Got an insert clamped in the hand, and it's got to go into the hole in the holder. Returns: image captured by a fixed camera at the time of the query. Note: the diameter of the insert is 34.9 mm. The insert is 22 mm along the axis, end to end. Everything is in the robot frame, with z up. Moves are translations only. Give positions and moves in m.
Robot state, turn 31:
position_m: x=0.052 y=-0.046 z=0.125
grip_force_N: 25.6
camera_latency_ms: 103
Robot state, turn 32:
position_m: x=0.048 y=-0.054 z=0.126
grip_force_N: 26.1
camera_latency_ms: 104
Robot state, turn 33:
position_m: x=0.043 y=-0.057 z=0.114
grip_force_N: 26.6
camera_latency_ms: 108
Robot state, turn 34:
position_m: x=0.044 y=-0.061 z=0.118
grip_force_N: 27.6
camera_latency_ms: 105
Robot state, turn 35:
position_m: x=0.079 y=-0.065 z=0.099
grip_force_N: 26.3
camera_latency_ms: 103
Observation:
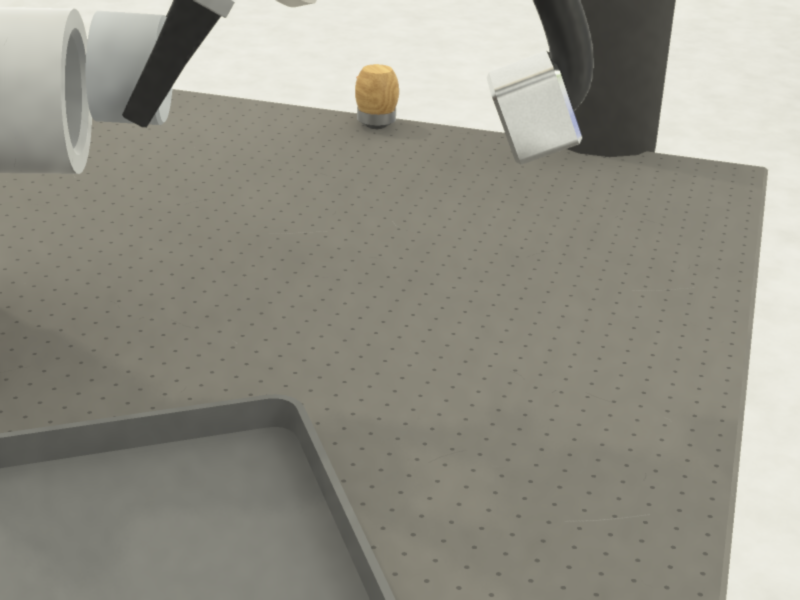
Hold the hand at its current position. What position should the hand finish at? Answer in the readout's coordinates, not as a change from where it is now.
x=0.079 y=-0.065 z=0.099

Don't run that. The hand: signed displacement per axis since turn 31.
x=0.027 y=-0.019 z=-0.026
